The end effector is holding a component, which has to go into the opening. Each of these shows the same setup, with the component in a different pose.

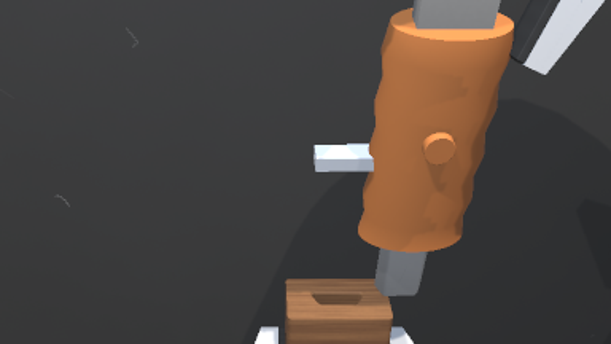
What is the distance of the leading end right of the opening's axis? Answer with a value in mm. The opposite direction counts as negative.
11.3

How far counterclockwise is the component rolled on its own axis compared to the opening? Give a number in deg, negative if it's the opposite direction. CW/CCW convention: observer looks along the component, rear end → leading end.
2

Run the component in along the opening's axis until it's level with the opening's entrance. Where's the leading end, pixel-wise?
[397, 291]

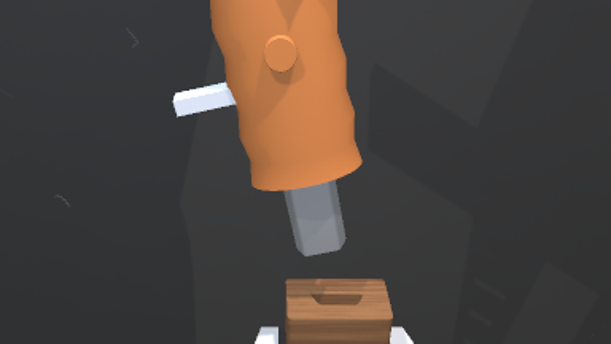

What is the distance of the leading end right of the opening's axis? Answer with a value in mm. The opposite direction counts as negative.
-3.5

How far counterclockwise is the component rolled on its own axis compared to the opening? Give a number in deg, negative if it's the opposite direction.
0

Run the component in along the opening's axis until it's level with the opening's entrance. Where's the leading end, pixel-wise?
[319, 302]

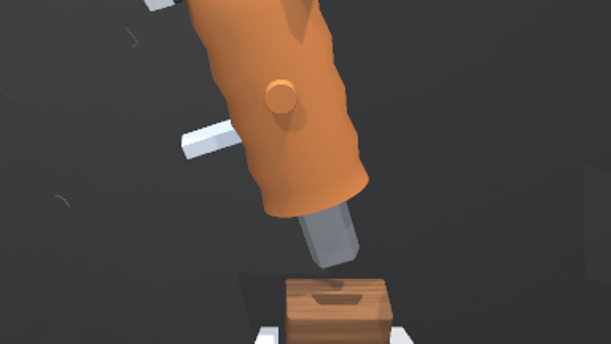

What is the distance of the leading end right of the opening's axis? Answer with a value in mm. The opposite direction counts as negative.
-0.6

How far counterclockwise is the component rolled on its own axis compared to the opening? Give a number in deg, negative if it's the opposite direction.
1

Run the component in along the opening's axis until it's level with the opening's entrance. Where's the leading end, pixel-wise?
[335, 293]

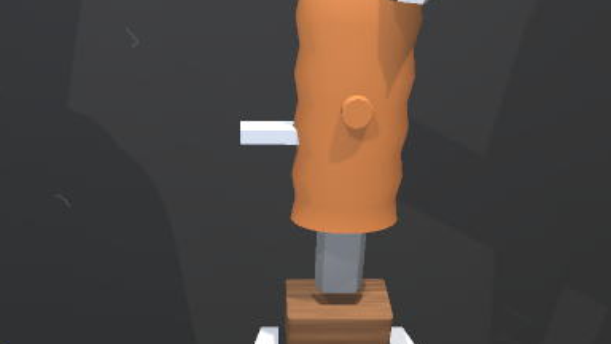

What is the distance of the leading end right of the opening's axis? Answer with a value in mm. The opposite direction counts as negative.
0.0

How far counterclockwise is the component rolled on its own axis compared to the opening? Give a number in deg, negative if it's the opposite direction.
0

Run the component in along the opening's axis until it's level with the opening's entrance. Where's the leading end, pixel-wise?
[337, 298]

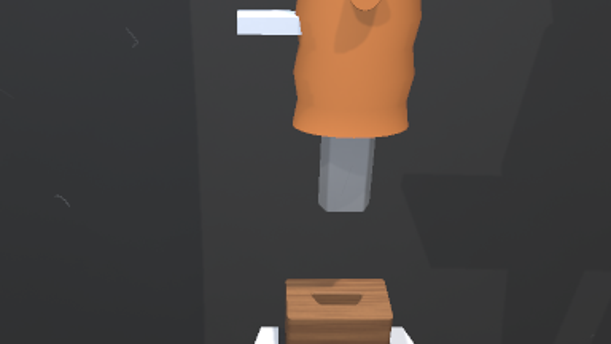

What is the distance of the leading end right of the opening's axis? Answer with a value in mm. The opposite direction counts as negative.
0.0

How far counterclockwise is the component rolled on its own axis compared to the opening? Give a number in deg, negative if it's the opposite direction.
0

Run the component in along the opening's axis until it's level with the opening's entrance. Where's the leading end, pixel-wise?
[337, 298]

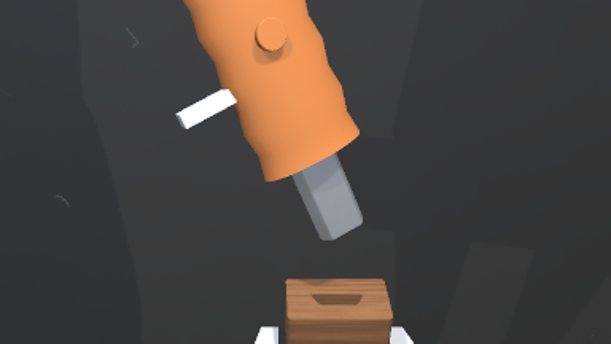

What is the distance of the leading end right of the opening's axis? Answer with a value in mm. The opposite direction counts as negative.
0.4

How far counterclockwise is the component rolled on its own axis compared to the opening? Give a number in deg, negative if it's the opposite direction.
19

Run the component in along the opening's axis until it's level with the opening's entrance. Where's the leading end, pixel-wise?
[340, 288]

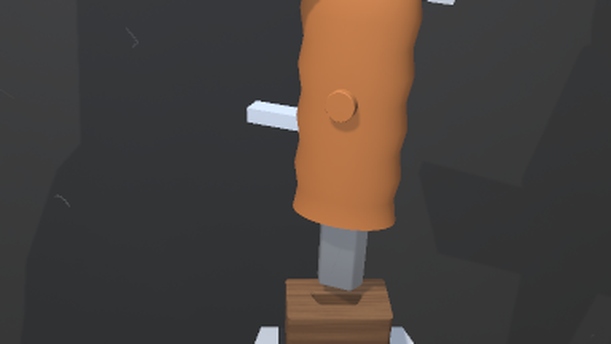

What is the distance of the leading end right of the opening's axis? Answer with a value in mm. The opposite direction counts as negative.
-0.3

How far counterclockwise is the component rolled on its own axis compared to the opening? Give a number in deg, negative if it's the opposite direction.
-24

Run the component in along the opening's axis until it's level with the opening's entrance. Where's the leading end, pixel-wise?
[336, 293]

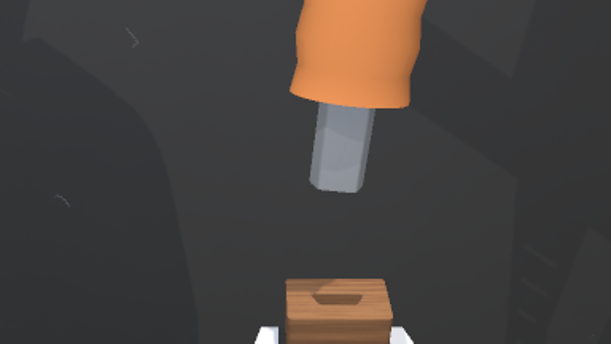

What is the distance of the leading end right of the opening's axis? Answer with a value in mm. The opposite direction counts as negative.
-1.6

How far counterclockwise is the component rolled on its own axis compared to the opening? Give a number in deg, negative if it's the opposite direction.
-2

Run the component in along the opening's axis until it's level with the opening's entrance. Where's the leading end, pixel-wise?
[328, 307]
